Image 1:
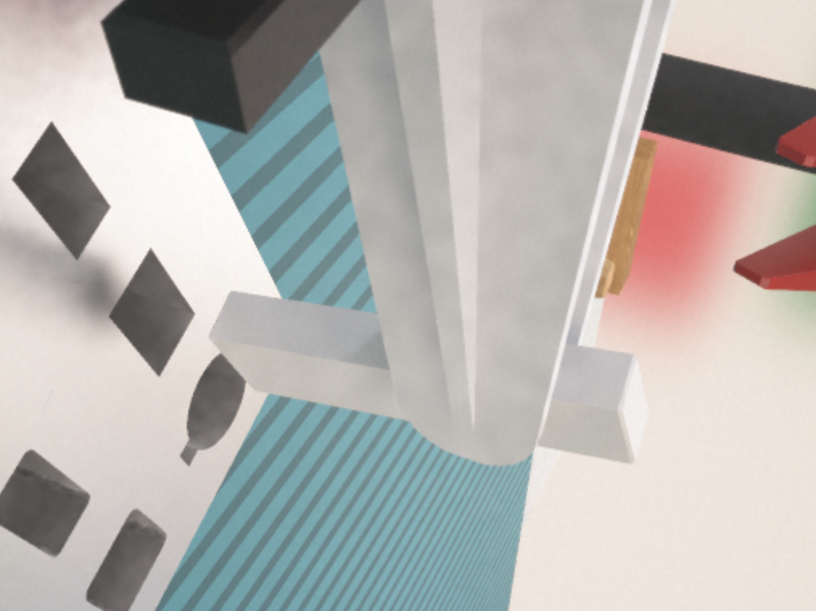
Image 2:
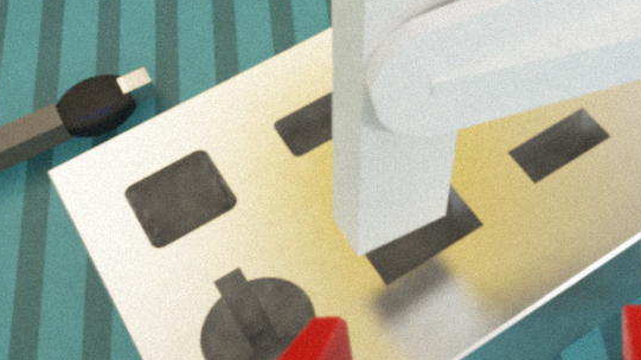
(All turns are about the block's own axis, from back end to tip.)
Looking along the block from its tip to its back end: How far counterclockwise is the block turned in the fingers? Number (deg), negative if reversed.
-12

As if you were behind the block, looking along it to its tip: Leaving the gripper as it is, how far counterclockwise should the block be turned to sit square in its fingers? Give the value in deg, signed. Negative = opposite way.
-12

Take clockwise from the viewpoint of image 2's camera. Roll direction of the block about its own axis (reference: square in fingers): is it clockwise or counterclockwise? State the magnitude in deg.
counterclockwise, 12°
